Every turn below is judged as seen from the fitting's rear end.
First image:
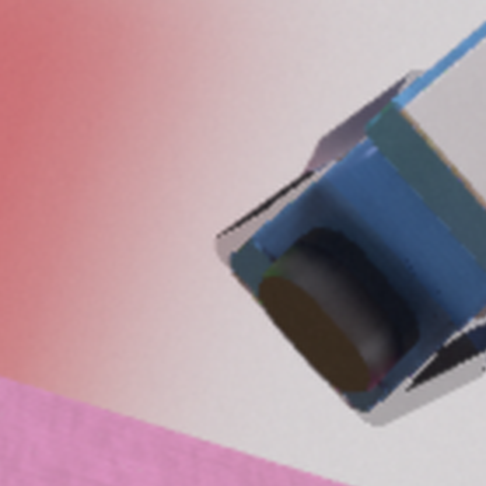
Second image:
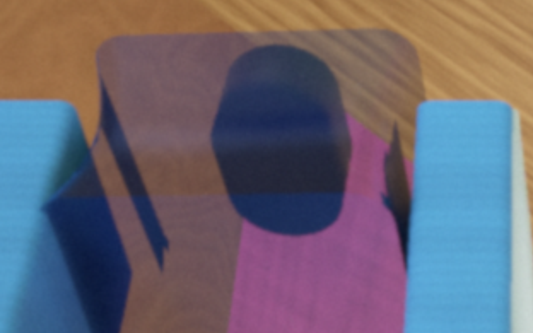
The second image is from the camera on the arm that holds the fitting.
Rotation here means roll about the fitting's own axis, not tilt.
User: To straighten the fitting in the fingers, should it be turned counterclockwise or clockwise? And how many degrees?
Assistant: Clockwise, 5 deg
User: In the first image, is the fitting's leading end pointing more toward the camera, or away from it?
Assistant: Toward
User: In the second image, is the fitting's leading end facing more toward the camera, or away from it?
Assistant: Away
